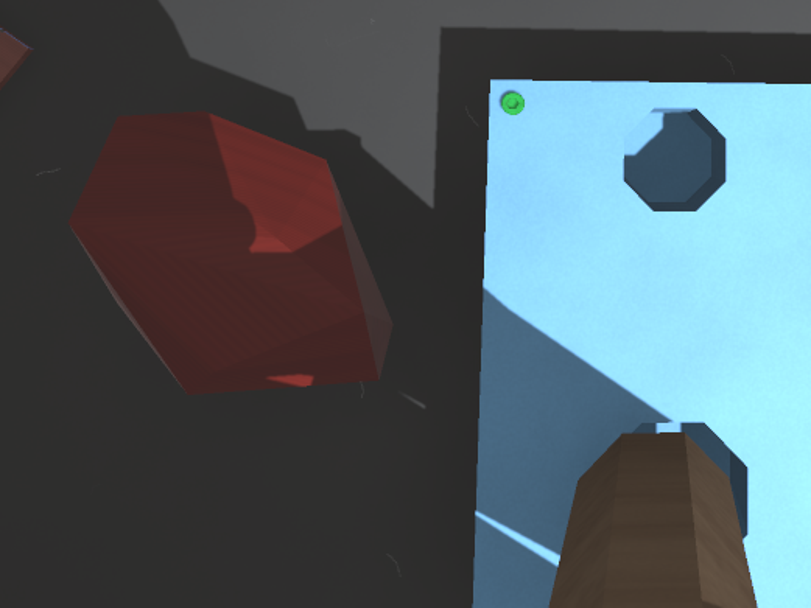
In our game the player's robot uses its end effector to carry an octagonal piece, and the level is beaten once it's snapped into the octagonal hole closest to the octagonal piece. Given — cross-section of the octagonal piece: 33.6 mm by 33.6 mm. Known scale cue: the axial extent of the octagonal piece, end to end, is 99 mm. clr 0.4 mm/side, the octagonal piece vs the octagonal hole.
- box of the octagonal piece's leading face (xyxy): [583, 436, 723, 584]
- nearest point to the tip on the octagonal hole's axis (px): (672, 504)
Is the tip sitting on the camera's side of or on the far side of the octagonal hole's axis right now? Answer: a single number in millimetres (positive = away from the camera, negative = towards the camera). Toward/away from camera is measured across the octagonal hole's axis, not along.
0.5
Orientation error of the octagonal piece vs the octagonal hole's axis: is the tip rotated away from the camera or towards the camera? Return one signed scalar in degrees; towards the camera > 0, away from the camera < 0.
0
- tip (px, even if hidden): (653, 509)
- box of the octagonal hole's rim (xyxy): [594, 422, 748, 584]
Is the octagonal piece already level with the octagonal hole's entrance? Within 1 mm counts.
yes
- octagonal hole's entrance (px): (672, 502)
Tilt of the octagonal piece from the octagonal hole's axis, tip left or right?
right
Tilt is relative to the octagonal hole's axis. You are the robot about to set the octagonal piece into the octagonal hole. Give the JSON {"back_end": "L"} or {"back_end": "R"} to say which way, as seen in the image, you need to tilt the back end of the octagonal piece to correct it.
{"back_end": "R"}
